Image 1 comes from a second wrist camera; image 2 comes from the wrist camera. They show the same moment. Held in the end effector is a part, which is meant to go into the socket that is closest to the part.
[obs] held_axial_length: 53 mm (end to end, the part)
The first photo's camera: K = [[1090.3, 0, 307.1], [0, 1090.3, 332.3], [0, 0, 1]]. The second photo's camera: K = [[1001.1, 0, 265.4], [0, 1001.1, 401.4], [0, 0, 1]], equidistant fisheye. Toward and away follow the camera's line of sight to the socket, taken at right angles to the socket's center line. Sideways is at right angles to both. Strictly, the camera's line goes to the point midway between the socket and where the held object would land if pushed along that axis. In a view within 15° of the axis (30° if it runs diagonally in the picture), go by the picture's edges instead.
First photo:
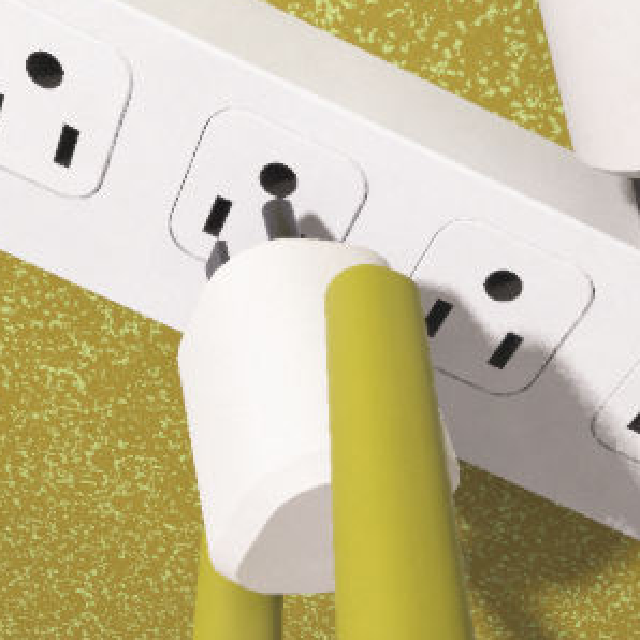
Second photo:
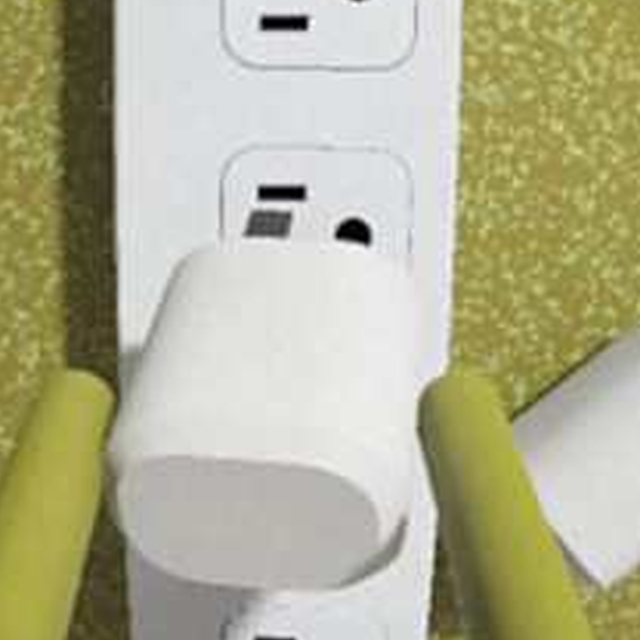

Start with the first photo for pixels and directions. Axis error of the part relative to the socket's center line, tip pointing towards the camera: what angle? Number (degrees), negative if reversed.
6
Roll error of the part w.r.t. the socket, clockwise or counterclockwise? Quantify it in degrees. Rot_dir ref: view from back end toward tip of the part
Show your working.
Across its tip, its midline runs from (220, 228) to (306, 238)
Matched to the socket, that would run from (220, 228) to (305, 239)
So it's rolled about 1° counterclockwise
Final answer: counterclockwise, 1°
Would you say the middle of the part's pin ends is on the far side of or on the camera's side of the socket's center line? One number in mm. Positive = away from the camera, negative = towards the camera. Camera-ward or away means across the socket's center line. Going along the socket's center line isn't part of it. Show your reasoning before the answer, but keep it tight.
Tip at (263, 233), socket at (264, 209)
Gap along the axis ≈ 5.3 mm
Pushed straight in, it lands at (271, 216)
Its miss has a component of 3.5 px away from the camera
Scale that way ≈ 5.32 px/mm
Offset = 3.5 / 5.32 = 0.7 mm
Final answer: 0.7
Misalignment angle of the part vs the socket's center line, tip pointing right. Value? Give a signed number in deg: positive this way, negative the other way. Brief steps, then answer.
Tip at (263, 233)
30 mm back along its center line: (302, 392)
If it were straight, that would be at (210, 352)
The difference has a component of 101.8 px right
At about 7.42 px/mm, that's 101.8 / 7.42 = 13.7 mm
Its back end leans asin(13.7 / 30) = 27° that way, so its tip points left
Final answer: -27
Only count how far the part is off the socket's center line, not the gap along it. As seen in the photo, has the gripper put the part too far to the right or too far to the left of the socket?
It has put it too far to the right.
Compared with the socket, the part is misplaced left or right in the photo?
Right
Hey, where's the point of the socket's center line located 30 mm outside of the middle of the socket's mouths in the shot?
(213, 320)
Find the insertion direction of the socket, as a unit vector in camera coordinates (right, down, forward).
[0.20, -0.59, 0.78]
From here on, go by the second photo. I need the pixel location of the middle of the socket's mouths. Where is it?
(315, 235)
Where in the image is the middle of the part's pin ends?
(309, 249)
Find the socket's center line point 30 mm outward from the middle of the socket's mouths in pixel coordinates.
(309, 266)
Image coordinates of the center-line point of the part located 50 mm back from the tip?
(252, 508)
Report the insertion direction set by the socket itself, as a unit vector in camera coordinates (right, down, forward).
[0.07, -0.29, 0.95]
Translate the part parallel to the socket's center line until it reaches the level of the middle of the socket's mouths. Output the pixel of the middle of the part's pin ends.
(310, 244)
